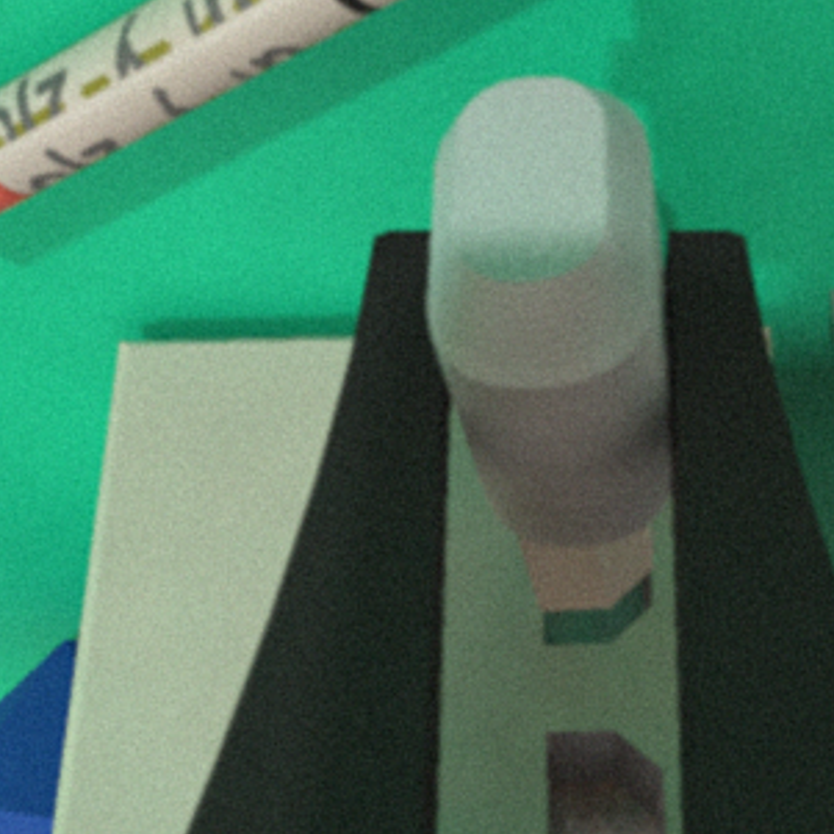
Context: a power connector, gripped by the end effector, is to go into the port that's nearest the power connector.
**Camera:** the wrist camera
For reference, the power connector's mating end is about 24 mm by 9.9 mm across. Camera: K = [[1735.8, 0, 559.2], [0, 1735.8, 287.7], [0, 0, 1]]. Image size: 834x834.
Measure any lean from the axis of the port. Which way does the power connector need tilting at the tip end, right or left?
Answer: Left
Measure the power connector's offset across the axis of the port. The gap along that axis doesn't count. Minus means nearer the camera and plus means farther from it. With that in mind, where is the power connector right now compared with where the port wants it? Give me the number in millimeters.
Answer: -1.4 mm
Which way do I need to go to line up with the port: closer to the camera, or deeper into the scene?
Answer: Deeper into the scene.
